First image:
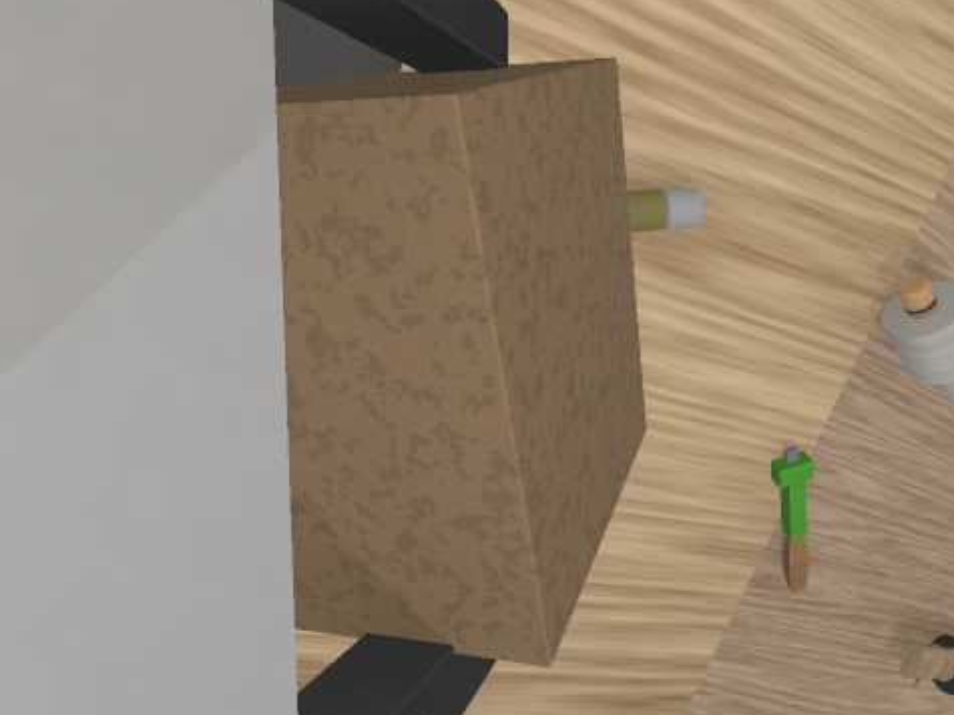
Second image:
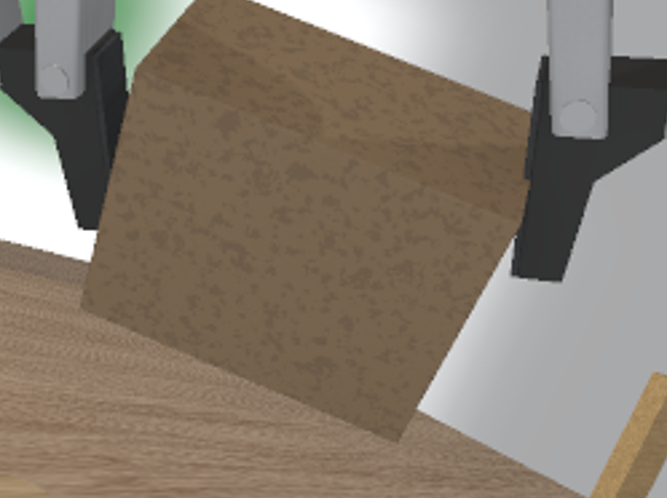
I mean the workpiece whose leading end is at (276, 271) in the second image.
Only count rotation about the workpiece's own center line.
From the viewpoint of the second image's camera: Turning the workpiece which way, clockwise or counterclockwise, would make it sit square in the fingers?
counterclockwise

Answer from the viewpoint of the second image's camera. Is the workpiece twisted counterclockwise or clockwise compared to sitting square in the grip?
clockwise

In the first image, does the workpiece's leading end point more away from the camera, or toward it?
away

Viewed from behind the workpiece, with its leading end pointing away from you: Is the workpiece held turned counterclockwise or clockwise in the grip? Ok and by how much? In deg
19° counterclockwise

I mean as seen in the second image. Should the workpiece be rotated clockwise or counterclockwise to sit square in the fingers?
counterclockwise
